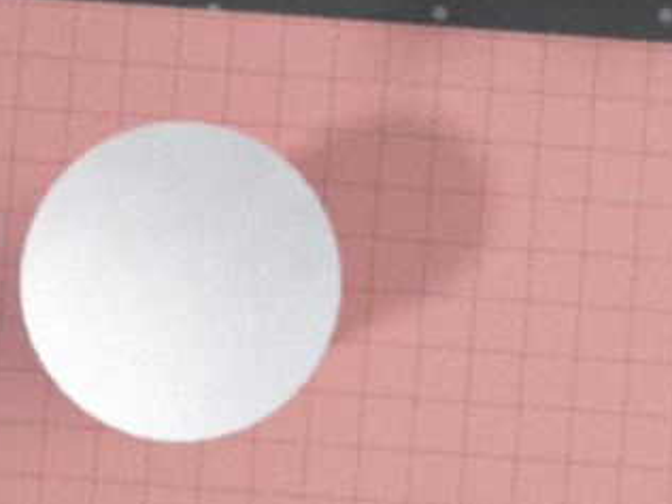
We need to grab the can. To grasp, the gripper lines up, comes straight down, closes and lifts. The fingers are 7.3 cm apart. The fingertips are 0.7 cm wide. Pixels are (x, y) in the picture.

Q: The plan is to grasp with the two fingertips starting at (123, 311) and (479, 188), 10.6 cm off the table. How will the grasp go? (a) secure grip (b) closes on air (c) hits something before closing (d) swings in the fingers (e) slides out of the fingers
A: c
